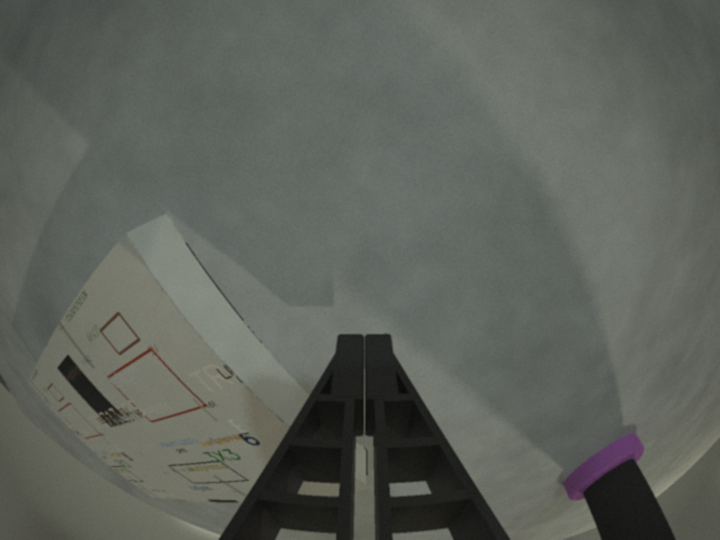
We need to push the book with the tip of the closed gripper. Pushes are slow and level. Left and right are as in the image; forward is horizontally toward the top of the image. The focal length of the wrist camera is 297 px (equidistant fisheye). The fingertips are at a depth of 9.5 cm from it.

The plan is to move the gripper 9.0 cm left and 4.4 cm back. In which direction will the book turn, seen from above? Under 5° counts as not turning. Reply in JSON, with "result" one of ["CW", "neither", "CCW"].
{"result": "neither"}

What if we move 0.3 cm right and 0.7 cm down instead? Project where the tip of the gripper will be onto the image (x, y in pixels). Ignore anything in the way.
[372, 341]

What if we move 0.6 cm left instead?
[345, 354]

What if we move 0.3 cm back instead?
[364, 361]
